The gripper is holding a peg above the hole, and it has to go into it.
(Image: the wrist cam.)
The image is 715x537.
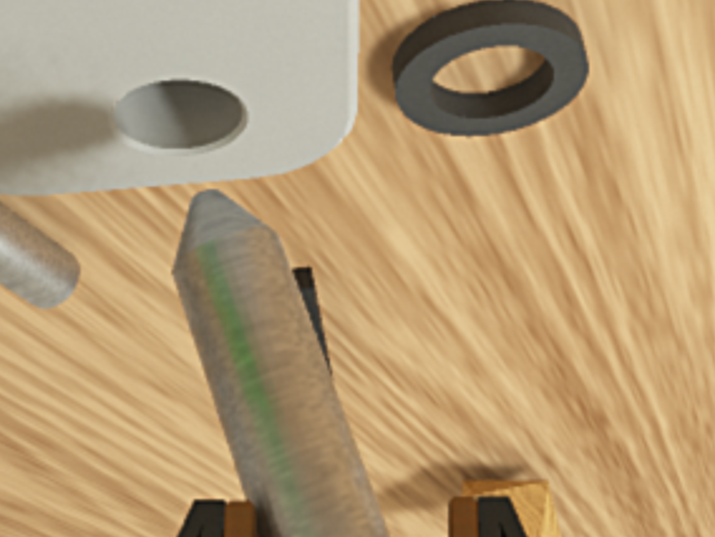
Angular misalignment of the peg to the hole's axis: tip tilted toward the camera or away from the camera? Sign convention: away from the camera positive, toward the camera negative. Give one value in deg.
-7
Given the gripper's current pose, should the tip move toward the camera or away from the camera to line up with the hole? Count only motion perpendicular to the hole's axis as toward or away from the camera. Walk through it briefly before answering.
Tip at [205, 196], hole at [178, 119]
Gap along the axis ≈ 11.1 mm
Pushed straight in, it lands at [202, 100]
Its miss has a component of 18.5 px toward the camera
Scale that way ≈ 5.44 px/mm
Offset = 18.5 / 5.44 = 3.4 mm
Answer: away
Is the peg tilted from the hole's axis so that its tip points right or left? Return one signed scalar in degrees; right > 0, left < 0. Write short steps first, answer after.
Tip at [205, 196]
30 mm back along its center line: [311, 499]
If it were straight, that would be at [215, 511]
The difference has a component of 98.2 px right
At about 11.87 px/mm, that's 98.2 / 11.87 = 8.3 mm
Its back end leans asin(8.3 / 30) = 16° that way, so its tip points left
Answer: -16
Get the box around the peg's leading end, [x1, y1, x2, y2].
[190, 188, 219, 203]
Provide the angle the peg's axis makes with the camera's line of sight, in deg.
68°
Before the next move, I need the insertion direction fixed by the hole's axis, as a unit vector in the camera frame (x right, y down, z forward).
[-0.10, -0.82, 0.56]
